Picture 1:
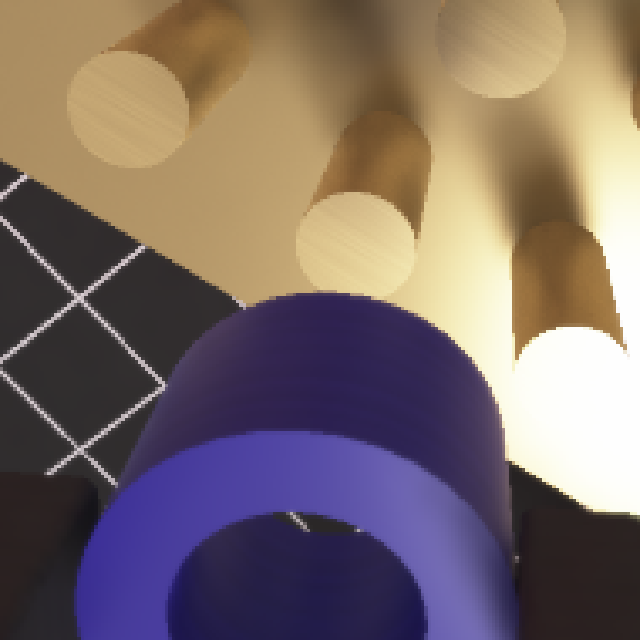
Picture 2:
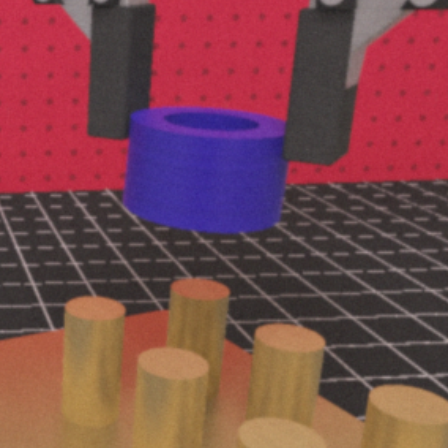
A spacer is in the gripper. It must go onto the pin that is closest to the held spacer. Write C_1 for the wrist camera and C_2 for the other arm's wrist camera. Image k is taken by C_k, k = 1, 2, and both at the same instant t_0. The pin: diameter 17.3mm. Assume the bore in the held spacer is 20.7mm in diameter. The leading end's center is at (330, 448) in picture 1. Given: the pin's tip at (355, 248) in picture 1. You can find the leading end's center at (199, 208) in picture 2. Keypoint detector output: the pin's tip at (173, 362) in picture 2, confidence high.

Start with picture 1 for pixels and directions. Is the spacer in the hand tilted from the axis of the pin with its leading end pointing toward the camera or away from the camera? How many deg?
away, 0.8°

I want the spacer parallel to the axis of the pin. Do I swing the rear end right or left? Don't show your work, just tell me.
left

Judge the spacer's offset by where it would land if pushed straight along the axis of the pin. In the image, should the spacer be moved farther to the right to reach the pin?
No

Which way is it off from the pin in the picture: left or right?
Right
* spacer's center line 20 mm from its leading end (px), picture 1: (297, 617)
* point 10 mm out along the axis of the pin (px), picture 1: (345, 283)
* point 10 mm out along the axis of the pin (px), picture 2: (176, 326)
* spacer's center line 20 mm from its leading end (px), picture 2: (210, 123)
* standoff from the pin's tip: 41.2 mm
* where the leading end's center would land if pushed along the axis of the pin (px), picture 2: (185, 367)
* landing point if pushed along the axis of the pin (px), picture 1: (379, 253)
